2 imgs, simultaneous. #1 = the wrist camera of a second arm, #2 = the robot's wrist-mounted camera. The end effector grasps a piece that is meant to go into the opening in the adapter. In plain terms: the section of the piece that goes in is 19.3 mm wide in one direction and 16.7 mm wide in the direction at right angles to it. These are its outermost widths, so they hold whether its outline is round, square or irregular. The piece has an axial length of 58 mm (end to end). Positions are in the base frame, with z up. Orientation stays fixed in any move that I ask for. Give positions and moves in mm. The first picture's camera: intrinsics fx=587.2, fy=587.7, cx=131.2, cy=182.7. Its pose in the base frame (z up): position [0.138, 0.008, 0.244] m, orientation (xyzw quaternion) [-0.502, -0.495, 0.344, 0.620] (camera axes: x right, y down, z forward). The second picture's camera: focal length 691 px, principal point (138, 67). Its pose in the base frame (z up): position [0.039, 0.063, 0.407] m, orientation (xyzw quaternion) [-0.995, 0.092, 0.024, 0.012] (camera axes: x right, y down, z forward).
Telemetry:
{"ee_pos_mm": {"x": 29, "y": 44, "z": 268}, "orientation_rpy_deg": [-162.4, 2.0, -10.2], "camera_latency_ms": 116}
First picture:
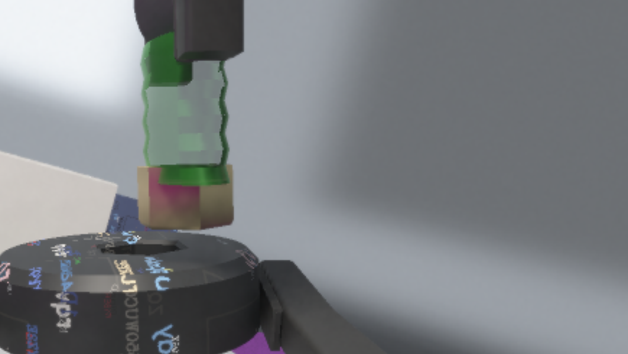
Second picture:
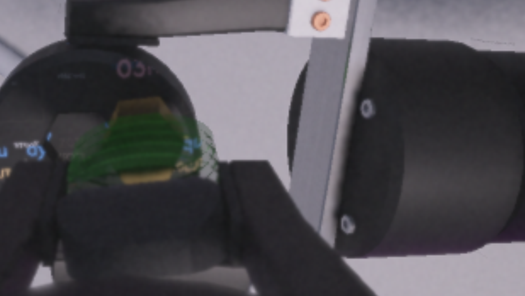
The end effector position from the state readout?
{"x": 29, "y": 44, "z": 268}
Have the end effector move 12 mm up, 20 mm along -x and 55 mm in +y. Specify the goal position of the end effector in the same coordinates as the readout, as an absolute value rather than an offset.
{"x": 9, "y": 99, "z": 280}
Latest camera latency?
116 ms
